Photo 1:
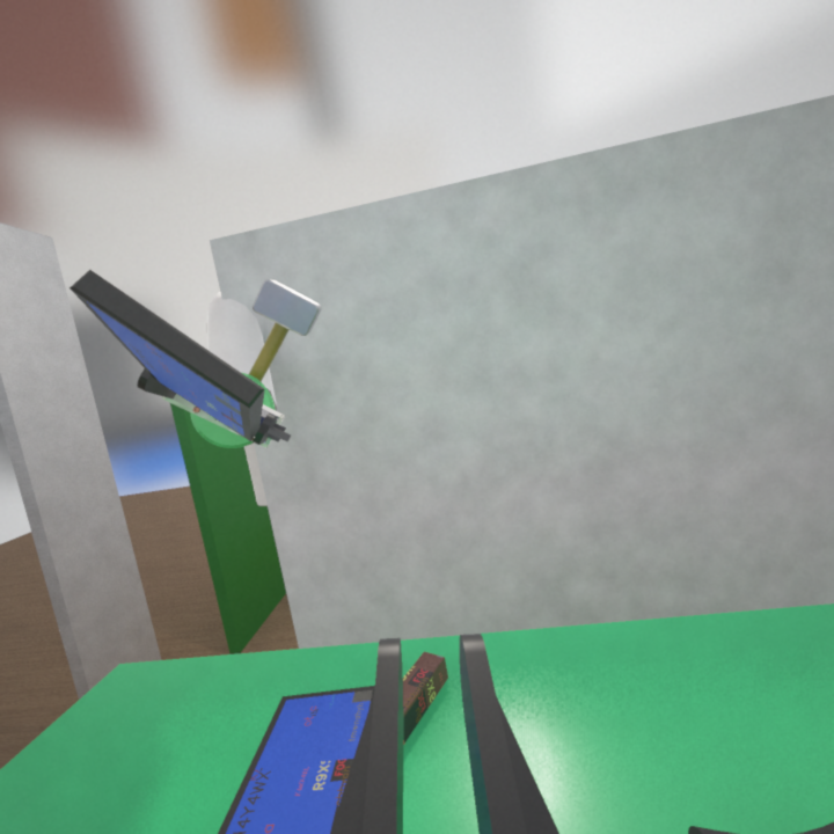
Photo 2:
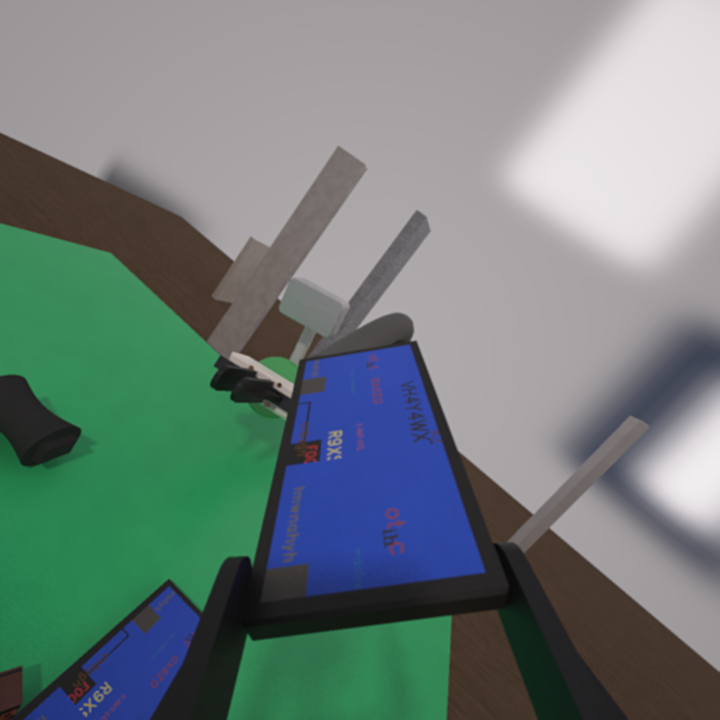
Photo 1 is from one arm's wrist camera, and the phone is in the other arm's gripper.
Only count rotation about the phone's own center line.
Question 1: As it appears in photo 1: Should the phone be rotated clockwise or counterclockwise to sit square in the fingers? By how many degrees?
7.9° counterclockwise

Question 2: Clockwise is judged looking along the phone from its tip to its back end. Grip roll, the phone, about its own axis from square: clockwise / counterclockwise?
Clockwise

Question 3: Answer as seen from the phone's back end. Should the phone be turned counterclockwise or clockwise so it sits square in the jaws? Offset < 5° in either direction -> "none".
Clockwise
